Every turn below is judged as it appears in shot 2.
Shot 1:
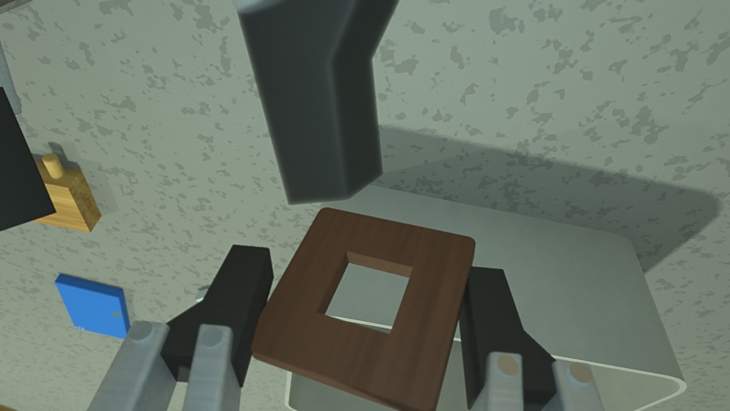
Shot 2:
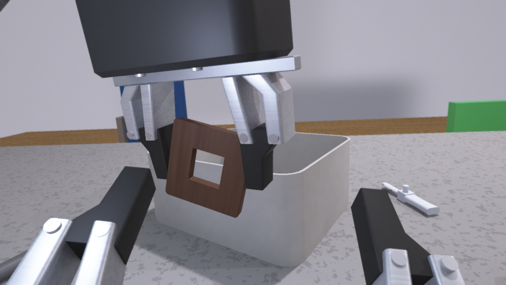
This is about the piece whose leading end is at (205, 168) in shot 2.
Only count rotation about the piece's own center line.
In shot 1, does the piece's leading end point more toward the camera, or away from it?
Toward

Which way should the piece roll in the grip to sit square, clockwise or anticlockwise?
Anticlockwise

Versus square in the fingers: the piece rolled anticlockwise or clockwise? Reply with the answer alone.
Clockwise

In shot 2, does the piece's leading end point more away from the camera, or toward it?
Toward
